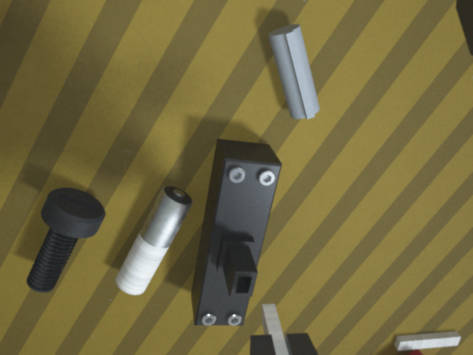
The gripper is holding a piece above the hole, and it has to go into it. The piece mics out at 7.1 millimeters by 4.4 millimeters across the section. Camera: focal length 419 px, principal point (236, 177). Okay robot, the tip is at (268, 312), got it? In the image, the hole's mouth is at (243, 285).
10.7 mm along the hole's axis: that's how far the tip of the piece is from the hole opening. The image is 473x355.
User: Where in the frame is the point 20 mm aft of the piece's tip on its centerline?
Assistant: (277, 352)

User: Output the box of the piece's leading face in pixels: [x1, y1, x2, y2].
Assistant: [261, 303, 274, 320]

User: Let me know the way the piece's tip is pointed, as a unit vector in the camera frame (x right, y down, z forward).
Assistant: [-0.08, -0.32, 0.94]

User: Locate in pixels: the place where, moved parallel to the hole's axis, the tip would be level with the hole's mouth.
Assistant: (261, 291)

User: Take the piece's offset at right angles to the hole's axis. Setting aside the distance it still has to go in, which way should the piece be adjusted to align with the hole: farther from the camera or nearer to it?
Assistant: Nearer

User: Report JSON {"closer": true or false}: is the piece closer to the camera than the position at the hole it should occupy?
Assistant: {"closer": false}

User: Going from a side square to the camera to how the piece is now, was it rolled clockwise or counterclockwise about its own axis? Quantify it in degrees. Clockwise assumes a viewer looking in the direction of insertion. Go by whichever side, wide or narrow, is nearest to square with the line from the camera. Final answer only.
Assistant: Clockwise, 13 degrees

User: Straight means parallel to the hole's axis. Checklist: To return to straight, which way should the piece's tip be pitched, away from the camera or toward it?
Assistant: The tip should be pitched 8° toward the camera.

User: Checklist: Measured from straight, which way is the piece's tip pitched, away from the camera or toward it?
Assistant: The tip is pitched 8° away from the camera.

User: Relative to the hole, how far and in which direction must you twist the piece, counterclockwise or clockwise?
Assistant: Twist it 9° clockwise.
